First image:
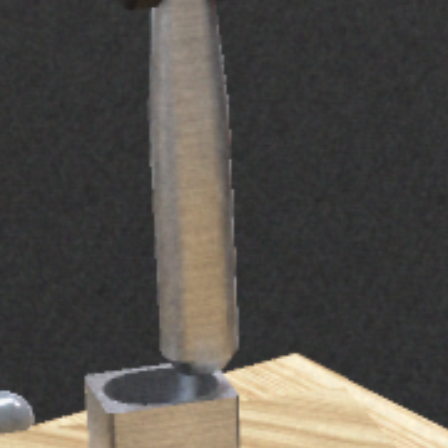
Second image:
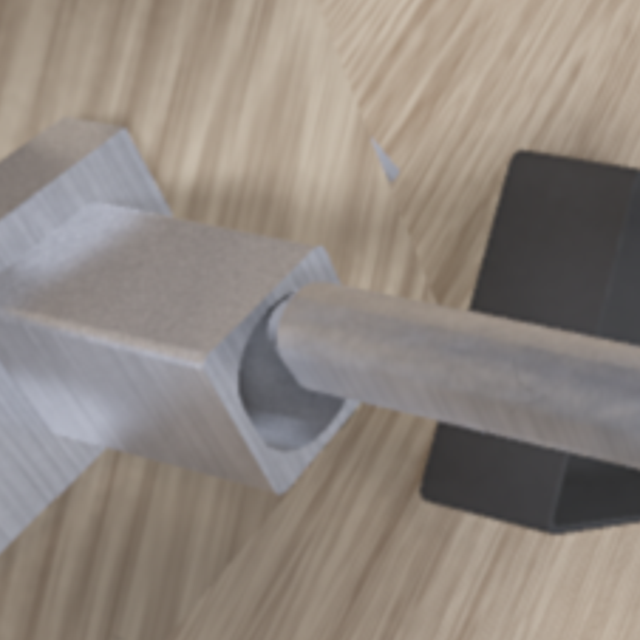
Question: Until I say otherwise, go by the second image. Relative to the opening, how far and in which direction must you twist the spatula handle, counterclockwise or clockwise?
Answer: Twist it 4° clockwise.
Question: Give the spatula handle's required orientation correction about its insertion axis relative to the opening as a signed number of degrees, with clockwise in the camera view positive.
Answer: 4°
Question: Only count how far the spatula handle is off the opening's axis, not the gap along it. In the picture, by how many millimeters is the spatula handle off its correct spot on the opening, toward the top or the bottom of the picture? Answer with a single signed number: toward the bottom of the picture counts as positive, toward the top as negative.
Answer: -4.7 mm
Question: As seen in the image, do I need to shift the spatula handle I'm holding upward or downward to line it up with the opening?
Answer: downward
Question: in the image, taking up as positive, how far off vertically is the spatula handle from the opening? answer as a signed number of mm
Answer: +4.7 mm
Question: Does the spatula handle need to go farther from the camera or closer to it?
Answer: Farther from the camera, by 7.0 mm.
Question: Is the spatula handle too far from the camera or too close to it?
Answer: Too close to the camera, by 7.0 mm.
